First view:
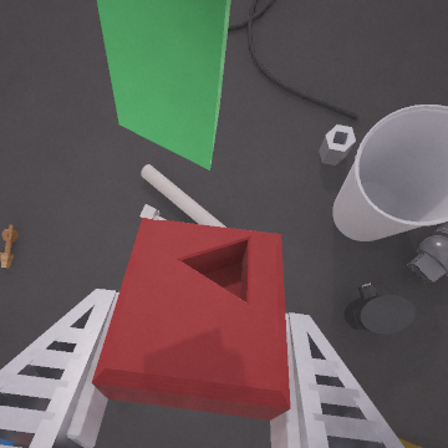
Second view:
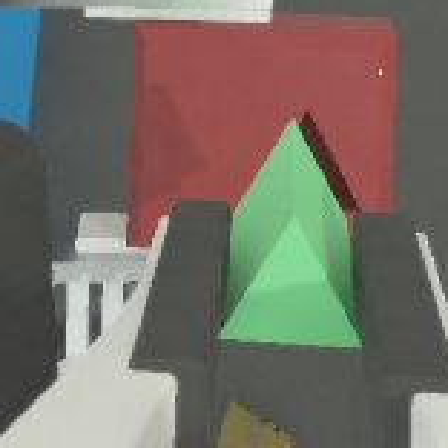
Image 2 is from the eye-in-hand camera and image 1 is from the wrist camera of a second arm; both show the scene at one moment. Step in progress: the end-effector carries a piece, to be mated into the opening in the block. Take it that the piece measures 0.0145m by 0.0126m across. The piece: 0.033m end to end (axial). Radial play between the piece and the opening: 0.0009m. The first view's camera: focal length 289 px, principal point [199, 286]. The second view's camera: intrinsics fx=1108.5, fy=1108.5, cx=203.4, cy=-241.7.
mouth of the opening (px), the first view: [225, 264]
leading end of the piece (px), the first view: [183, 132]
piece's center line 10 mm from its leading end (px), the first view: [183, 33]
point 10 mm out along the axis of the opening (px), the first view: [232, 233]
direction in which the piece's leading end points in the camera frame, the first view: [-0.05, 0.54, 0.84]
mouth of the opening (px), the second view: [305, 176]
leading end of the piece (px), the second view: [290, 183]
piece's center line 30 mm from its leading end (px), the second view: [291, 286]
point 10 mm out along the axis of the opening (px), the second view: [306, 199]
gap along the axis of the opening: 30 mm
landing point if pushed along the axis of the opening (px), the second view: [290, 115]
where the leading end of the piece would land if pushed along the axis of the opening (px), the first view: [182, 269]

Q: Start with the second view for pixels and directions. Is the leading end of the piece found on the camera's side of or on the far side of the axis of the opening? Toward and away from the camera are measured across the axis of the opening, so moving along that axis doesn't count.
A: camera's side

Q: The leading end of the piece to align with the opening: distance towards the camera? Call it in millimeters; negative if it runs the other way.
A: -9

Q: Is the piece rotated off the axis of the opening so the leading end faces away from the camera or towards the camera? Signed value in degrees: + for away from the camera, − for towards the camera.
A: 0
